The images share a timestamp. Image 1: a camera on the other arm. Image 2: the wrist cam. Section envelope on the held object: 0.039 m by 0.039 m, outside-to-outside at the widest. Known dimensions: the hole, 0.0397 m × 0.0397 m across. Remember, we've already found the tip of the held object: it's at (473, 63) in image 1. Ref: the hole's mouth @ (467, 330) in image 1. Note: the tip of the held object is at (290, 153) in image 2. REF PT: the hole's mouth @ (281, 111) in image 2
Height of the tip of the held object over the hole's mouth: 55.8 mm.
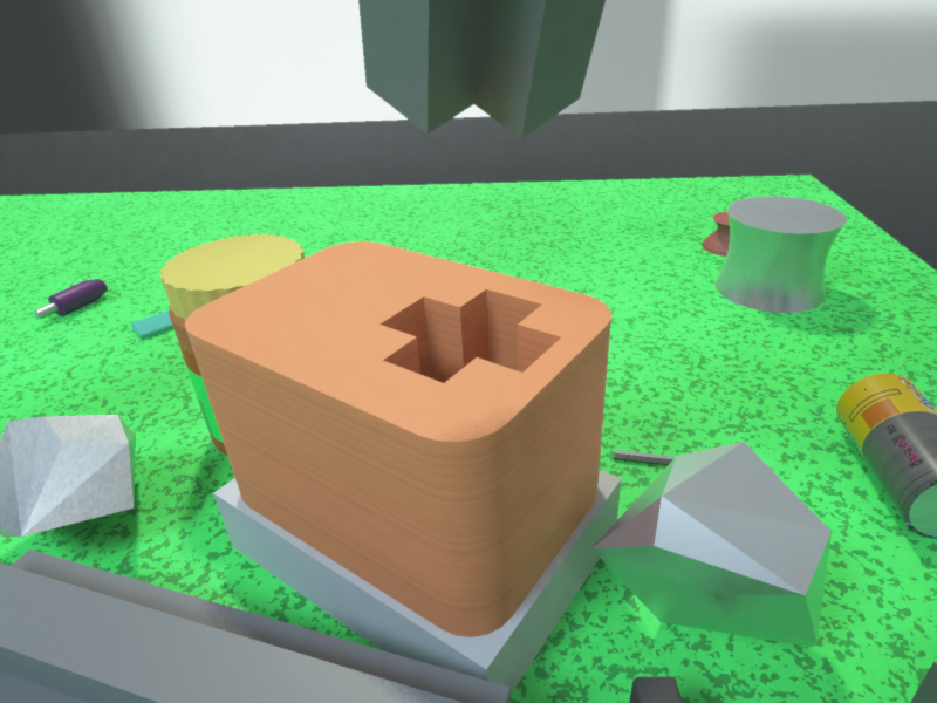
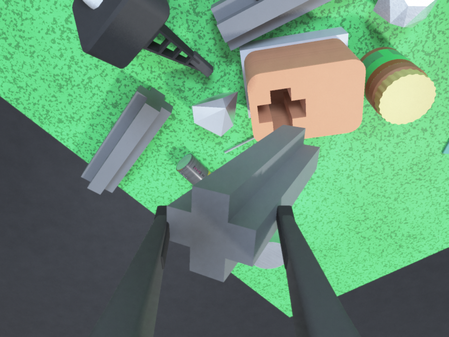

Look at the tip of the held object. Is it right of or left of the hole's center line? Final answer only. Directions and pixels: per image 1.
Right

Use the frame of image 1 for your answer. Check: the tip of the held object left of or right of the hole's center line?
Right

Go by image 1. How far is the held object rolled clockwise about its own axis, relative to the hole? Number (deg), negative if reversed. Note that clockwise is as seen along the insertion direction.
9

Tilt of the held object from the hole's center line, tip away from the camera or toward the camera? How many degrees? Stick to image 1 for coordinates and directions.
29° away

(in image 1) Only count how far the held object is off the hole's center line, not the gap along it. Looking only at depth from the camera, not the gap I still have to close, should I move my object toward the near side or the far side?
Toward the near side.

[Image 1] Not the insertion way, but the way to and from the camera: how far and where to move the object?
3.1 mm closer to the camera

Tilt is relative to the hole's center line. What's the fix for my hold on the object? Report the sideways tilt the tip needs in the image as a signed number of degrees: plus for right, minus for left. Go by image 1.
6°

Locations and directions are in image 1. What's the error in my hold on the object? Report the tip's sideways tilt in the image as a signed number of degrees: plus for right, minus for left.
-6°
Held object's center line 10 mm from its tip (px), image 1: (477, 12)
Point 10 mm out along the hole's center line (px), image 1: (465, 291)
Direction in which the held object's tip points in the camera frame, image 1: [-0.07, 0.49, 0.87]
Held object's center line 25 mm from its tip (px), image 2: (281, 162)
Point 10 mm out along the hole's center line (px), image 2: (283, 116)
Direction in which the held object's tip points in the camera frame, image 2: [0.42, -0.29, 0.86]
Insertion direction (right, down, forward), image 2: [0.00, -0.58, 0.81]
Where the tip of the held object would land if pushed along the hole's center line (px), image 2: (280, 116)
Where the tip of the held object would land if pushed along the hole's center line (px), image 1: (484, 323)

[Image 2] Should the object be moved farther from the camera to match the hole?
No

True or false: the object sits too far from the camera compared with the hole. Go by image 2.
True

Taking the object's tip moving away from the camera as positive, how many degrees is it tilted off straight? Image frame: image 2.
24°

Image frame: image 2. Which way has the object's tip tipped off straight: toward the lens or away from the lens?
Away from the lens, by 24°.
